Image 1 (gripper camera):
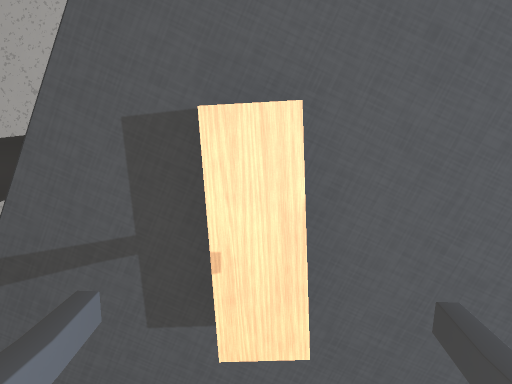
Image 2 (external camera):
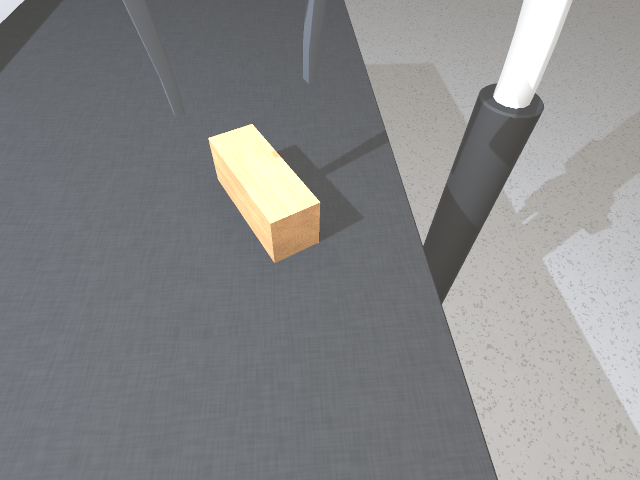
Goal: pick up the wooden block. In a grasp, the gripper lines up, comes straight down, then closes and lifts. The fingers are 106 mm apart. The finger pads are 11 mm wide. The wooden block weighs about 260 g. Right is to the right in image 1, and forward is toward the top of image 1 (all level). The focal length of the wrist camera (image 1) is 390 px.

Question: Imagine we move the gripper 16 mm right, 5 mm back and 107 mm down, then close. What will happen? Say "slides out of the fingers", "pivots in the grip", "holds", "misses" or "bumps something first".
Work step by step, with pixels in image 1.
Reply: Open fingertips: (203, 225) and (384, 229)
Their height above the table: 34 mm
Way in: clear.
The fingers overlap it by 25 mm from their tips.
Width at the pads: 51 mm
Once gripped, the pads press on it head-on.
Weight: about 260 g
Center of mass: (259, 225), 2 mm horizontally from the middle of where it's gripped
The pads can hold that.
Answer: holds
